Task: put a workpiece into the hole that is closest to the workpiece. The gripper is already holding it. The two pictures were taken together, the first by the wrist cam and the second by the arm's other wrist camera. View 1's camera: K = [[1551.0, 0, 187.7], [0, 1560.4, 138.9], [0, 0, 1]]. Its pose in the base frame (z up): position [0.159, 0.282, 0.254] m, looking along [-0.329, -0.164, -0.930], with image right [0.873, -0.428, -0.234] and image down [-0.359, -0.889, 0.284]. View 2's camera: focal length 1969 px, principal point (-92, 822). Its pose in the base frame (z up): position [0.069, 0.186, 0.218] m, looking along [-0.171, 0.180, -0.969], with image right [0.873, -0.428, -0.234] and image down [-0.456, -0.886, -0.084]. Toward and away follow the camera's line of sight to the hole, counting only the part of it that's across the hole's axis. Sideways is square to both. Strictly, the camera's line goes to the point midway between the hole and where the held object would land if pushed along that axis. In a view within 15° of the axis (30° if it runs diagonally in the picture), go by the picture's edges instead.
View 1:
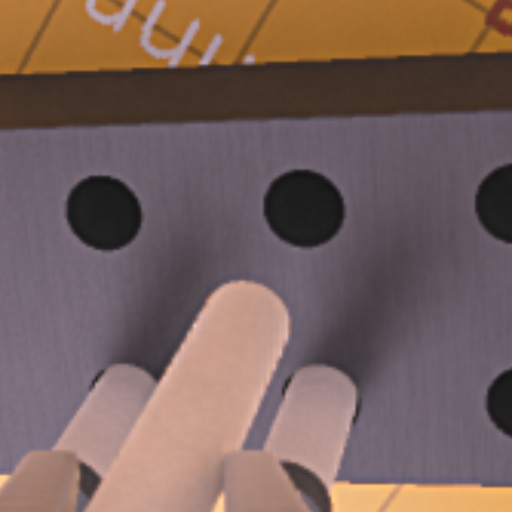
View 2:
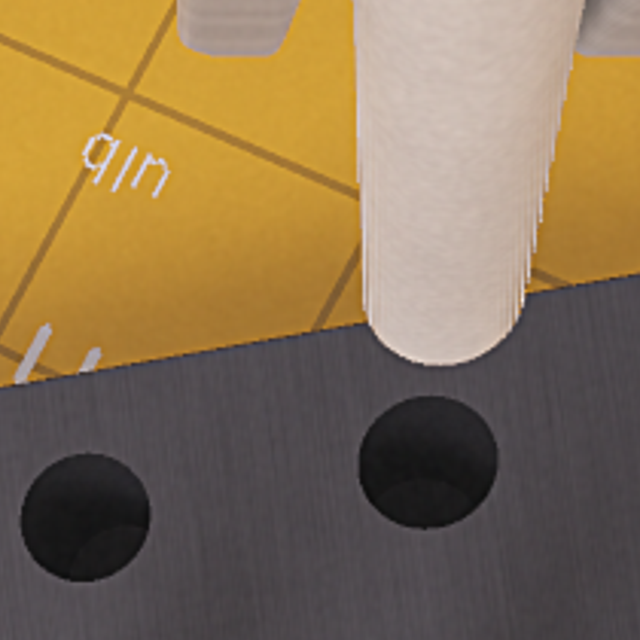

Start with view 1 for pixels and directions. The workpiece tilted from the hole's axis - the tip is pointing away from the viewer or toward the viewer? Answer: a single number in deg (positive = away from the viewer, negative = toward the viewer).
0

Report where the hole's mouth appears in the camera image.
(303, 208)

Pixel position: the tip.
(247, 319)

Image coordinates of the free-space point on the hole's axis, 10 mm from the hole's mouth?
(292, 231)

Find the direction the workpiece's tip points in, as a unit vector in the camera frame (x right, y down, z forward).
[0.23, -0.28, 0.93]

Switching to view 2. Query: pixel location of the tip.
(443, 292)

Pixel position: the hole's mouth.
(427, 462)

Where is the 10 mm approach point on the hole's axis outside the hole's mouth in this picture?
(429, 432)

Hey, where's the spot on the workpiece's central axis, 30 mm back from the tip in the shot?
(458, 103)

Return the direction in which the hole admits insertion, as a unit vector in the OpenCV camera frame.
[0.23, 0.08, 0.97]

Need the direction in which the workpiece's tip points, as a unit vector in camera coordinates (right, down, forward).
[0.23, 0.08, 0.97]

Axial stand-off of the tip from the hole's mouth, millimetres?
43 mm

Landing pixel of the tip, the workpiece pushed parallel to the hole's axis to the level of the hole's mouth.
(429, 456)

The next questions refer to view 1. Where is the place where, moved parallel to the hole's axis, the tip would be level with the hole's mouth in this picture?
(305, 205)
